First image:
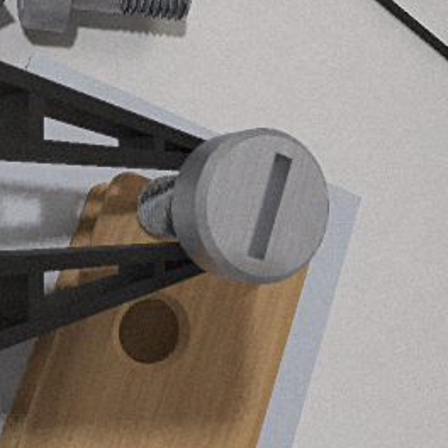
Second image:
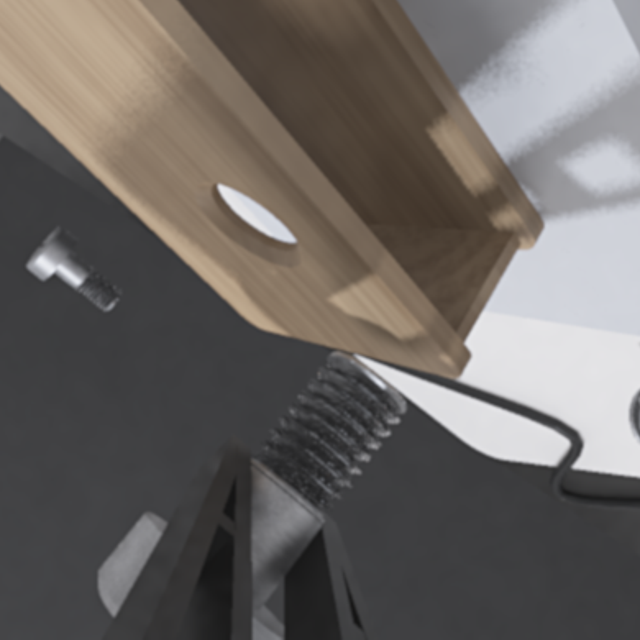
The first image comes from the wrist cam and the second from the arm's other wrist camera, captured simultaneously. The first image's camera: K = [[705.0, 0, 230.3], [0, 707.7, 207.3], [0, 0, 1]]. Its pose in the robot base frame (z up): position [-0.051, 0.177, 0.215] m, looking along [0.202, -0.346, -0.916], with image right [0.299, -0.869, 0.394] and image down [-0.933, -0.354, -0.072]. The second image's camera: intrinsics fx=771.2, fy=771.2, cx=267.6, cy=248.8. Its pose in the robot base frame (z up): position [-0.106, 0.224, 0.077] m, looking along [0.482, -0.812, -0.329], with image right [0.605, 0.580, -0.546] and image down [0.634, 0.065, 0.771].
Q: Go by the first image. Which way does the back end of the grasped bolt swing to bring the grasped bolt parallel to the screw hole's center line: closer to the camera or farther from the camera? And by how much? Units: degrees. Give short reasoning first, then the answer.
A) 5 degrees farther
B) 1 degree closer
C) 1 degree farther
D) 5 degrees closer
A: If it were straight, the grasped bolt would be seen about 18° from end-on
It's seen about 23° from end-on
Its back end leans 23 - 18 = 5° farther from the camera, so its tip points closer to the camera
So: D

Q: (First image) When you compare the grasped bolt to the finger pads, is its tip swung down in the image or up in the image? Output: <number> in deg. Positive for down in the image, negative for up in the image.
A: 0

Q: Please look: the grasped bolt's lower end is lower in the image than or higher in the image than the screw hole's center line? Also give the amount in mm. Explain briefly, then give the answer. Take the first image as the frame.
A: Tip at (164, 206), screw hole at (152, 332)
Gap along the axis ≈ 7.0 mm
Pushed straight in, it lands at (156, 208)
Its miss has a component of 123.6 px up in the image
Scale that way ≈ 3.81 px/mm
Offset = 123.6 / 3.81 = 32.4 mm
So: 32.4 mm higher

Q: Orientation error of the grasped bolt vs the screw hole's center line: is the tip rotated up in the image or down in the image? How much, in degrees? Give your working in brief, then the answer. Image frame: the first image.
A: Tip at (164, 206)
50 mm back along its center line: (265, 206)
If it were straight, that would be at (244, 187)
The difference has a component of 17.3 px down in the image
At about 5.16 px/mm, that's 17.3 / 5.16 = 3.4 mm
Its back end leans asin(3.4 / 50) = 4° that way, so its tip points up in the image
So: 4 degrees up
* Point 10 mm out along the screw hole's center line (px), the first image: (164, 335)
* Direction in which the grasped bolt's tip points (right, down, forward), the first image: [-0.47, 0.00, 0.88]
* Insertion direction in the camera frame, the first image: [-0.39, 0.07, 0.92]
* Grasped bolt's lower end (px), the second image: (370, 379)
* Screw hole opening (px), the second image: (247, 226)
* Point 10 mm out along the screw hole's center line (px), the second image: (212, 274)
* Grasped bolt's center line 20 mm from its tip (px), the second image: (296, 475)
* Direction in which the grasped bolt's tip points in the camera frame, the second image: [0.63, -0.74, 0.26]
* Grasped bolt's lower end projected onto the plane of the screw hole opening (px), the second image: (390, 345)

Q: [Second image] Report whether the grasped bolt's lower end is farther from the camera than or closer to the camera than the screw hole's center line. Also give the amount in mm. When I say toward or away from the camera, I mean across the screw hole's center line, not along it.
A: 10.2 mm farther

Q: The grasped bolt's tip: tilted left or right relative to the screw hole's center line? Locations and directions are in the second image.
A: Right

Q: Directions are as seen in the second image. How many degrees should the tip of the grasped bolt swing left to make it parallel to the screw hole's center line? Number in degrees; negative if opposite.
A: 5
